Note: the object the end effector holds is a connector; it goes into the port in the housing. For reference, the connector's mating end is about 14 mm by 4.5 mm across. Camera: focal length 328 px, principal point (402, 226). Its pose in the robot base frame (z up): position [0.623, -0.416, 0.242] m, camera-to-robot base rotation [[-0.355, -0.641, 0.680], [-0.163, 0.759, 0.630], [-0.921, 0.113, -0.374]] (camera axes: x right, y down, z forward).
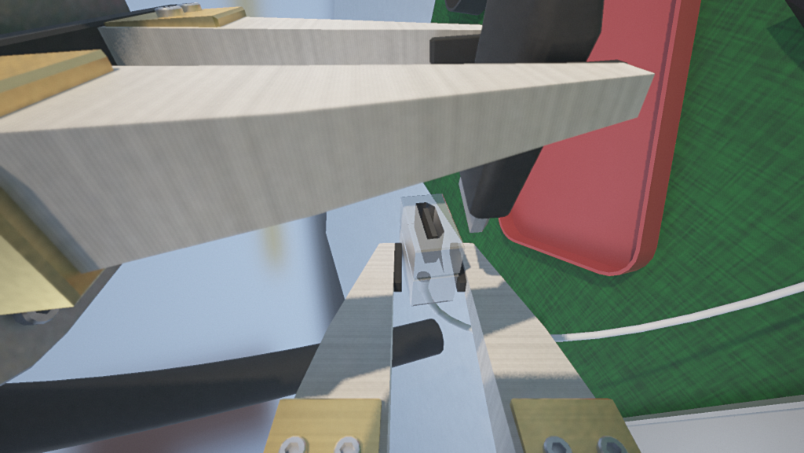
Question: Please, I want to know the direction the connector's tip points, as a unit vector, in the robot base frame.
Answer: [0.25, 0.93, -0.26]
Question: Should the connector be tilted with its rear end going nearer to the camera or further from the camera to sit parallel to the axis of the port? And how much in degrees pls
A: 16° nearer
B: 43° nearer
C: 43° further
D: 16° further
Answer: D
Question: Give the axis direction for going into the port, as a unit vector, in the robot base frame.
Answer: [0.00, 0.99, -0.14]
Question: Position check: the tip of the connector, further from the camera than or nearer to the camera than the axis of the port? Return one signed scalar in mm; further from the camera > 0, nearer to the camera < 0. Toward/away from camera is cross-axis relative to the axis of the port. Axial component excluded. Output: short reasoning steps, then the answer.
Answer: Tip at (473, 207), port at (430, 219)
Gap along the axis ≈ 8.8 mm
Pushed straight in, it lands at (467, 234)
Its miss has a component of 8.5 px nearer to the camera
Scale that way ≈ 2.58 px/mm
Offset = 8.5 / 2.58 = 3.3 mm
=> -3.3
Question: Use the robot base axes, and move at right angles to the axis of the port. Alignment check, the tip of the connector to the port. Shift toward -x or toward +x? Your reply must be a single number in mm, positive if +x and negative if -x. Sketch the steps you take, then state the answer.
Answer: Move to the right ≈ -9.9 mm, along [-0.55, -0.12, -0.83]
Move further from the camera ≈ 3.3 mm, along [0.84, -0.08, -0.54]
x: -9.9 × -0.55 + 3.3 × 0.84 = 8.2 mm
=> 8.2
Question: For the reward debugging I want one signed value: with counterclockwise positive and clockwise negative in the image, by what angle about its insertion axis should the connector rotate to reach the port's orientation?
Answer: 4°
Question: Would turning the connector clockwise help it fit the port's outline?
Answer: No.
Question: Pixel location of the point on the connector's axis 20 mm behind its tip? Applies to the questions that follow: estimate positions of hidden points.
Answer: (493, 144)
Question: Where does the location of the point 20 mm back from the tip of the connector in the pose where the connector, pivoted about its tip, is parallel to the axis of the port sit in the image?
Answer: (491, 126)
